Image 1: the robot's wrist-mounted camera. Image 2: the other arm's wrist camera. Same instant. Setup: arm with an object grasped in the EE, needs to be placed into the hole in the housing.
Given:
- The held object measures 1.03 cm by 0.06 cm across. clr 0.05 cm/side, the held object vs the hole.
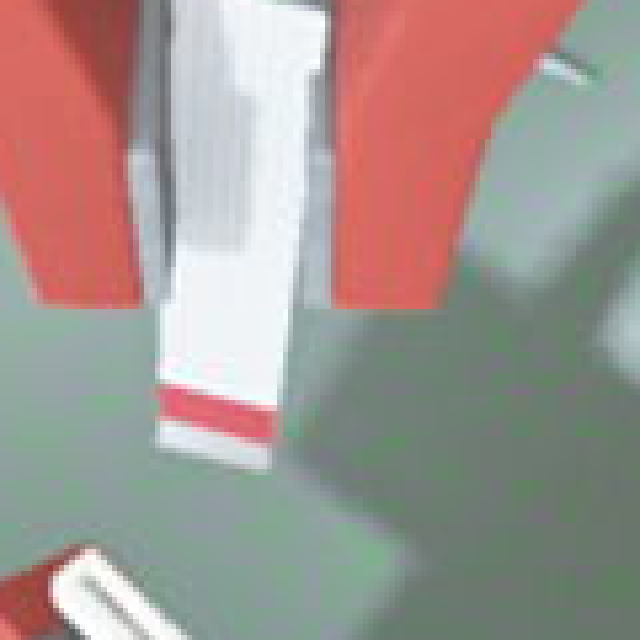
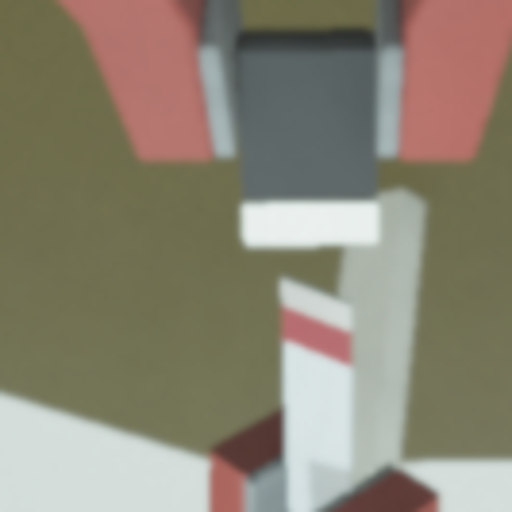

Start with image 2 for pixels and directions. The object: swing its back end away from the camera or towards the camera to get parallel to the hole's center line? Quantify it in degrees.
Towards, 1°
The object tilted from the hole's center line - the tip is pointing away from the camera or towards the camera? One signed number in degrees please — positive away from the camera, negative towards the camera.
-1
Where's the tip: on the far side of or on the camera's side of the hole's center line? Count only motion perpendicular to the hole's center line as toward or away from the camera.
Far side
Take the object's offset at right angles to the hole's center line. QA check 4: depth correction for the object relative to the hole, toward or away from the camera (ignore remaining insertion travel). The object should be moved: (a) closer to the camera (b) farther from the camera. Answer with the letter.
a
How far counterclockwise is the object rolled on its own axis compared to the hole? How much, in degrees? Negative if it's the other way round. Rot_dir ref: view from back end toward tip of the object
31
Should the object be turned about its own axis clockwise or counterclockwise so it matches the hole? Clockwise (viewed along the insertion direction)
Clockwise
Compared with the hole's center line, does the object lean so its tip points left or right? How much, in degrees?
Right, 1°
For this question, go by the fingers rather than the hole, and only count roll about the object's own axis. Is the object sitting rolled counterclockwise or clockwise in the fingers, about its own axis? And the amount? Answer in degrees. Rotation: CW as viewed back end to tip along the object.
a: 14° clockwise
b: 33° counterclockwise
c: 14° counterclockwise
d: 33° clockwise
a
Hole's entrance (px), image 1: (122, 612)
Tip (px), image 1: (213, 455)
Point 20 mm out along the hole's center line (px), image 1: (115, 503)
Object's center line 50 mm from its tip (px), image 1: (245, 55)
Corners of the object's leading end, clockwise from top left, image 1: (160, 438), (269, 466), (267, 471), (158, 443)
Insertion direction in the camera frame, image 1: [-0.05, 0.63, 0.77]
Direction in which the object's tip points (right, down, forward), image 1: [-0.08, 0.64, 0.77]
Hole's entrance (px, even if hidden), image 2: (312, 231)
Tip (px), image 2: (316, 291)
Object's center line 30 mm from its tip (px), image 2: (319, 466)
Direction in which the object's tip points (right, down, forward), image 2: [0.00, -0.88, -0.47]
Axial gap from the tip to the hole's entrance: 16 mm
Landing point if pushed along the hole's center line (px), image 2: (312, 179)
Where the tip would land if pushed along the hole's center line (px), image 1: (211, 543)
